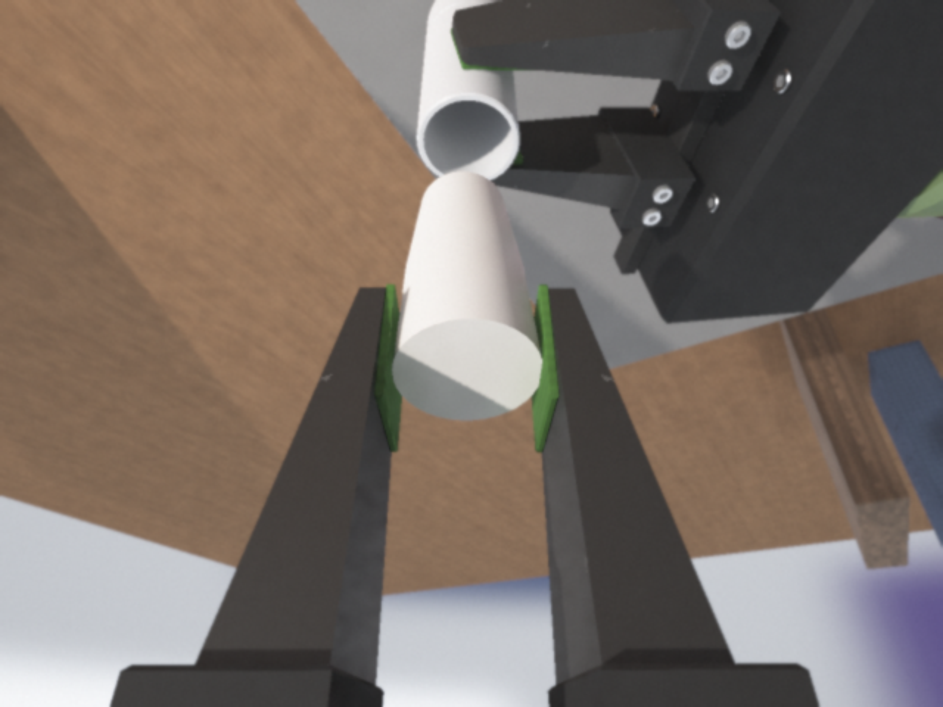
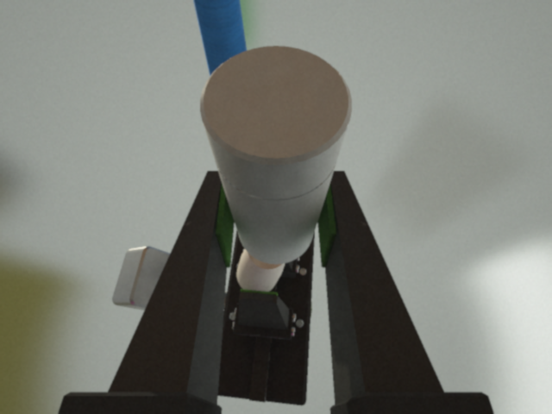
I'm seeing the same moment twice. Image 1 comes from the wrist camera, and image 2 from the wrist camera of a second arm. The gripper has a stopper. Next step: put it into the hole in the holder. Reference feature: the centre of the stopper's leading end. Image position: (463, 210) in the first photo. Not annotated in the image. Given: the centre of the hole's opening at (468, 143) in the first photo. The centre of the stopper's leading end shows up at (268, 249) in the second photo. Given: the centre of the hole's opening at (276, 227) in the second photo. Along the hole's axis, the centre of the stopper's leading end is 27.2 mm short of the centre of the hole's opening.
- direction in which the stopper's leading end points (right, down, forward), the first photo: [-0.03, -0.72, 0.70]
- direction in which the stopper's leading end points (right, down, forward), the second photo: [0.15, -0.41, -0.90]
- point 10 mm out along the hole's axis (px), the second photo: (276, 238)
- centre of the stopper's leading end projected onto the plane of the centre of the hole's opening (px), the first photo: (463, 130)
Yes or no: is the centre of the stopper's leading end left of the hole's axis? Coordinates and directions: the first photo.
yes
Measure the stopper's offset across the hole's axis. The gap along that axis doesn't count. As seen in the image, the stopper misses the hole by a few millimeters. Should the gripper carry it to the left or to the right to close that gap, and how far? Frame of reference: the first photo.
To the right, 1 mm
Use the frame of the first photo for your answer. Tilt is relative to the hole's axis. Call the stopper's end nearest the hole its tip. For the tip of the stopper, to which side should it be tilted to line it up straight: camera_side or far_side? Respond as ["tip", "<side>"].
["tip", "camera_side"]
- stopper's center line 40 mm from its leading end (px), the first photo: (467, 357)
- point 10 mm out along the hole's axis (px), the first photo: (468, 170)
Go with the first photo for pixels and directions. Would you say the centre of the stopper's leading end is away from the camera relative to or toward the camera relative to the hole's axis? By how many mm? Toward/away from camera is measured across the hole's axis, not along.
toward, 3 mm
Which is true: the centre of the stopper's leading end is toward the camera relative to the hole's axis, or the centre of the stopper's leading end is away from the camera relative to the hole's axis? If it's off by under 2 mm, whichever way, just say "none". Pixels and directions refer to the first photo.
toward
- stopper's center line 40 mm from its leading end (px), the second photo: (258, 272)
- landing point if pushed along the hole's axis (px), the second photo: (266, 223)
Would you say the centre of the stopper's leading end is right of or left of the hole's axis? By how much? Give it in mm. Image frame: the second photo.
left, 3 mm
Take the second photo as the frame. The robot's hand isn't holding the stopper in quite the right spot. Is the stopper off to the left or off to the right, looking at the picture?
It's off to the left.
